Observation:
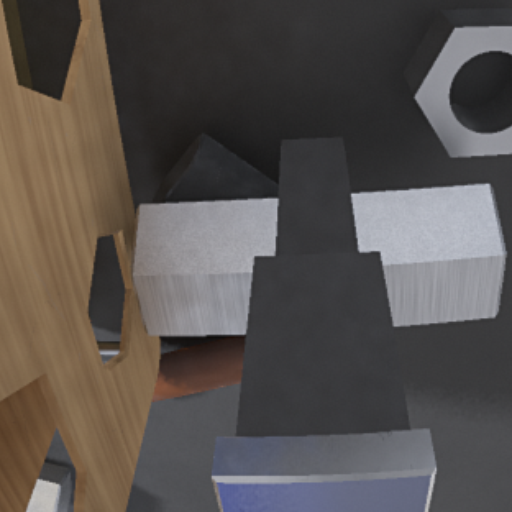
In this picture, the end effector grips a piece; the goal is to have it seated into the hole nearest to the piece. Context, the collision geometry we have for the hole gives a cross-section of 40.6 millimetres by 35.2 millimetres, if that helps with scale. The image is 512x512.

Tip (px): (149, 266)
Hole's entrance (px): (113, 298)
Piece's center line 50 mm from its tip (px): (331, 259)
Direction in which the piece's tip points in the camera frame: [-1.00, 0.06, 0.07]
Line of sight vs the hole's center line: 72°
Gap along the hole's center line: 9 mm
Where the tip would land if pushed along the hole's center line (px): (117, 266)
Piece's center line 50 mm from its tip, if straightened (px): (331, 261)

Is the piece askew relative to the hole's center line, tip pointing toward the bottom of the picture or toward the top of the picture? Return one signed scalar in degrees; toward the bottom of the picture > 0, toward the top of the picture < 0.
+1
